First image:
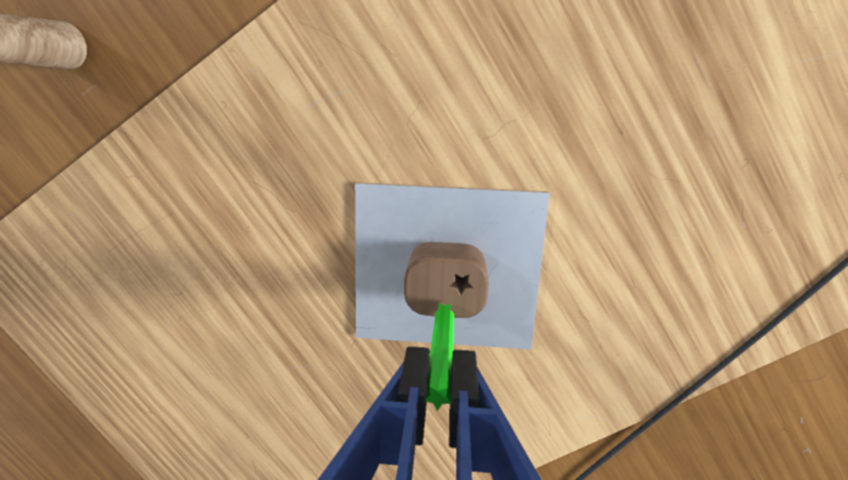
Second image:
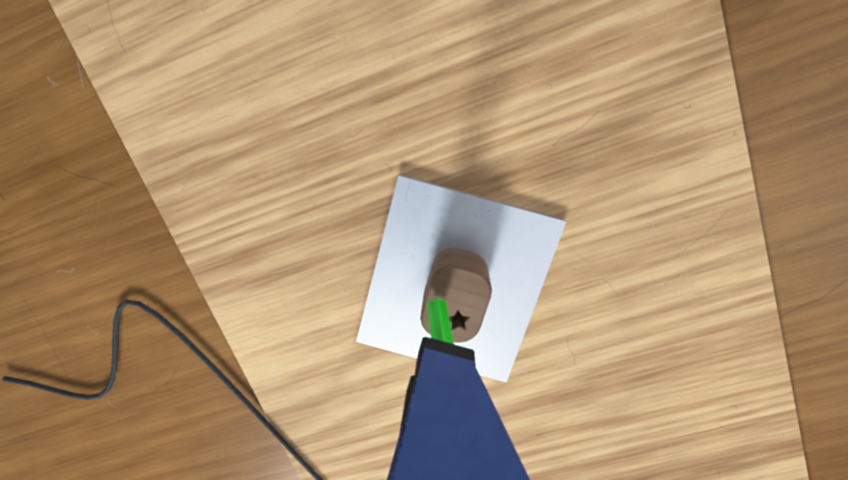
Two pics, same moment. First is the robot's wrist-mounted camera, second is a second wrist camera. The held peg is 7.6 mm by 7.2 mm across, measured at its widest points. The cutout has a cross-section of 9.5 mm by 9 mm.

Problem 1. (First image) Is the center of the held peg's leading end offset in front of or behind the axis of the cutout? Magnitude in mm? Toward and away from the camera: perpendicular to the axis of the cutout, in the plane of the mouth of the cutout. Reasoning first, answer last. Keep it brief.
The first image: tip at [444, 310], cutout at [461, 283]
The second image: tip at [436, 304], cutout at [458, 320]
Let g be the gap along the axis, d the offset away from the first image's camera, and s the offset to the right in the first image
s ≈ -6.6 mm
In the first image it looks 10.7 mm out along the axis: 0.39 g + 0.92 d + 0.04 s = 10.7
In the second image it looks -6.7 mm out along the axis: 0.45 g - 0.22 d + 0.86 s = -6.7
Solving: g = 2.9 mm, d = 10.7 mm
Answer: 10.7 mm behind
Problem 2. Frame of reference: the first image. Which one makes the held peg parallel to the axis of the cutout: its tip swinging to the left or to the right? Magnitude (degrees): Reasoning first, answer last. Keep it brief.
Tip at [444, 310]
50 mm back along its center line: [440, 367]
If it were straight, that would be at [441, 382]
The difference has a component of 1.0 px to the left
At about 3.28 px/mm, that's 1.0 / 3.28 = 0.3 mm
Its tail end leans asin(0.3 / 50) = 0° that way
Answer: 0°
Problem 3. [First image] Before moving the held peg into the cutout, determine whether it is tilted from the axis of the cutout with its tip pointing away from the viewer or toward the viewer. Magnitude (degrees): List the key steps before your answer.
If it were straight, the held peg would be seen about 26° from end-on
It's seen about 20° from end-on
Its tail end leans 26 - 20 = 6° toward the viewer, so its tip points away from the viewer
Answer: 6° away
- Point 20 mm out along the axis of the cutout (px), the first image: [462, 304]
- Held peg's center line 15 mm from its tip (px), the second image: [439, 321]
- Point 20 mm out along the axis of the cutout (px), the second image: [458, 345]
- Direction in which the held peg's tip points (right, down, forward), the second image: [-0.03, -0.30, 0.95]
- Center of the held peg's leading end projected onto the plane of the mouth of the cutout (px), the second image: [436, 300]
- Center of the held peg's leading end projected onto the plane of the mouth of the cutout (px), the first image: [444, 307]
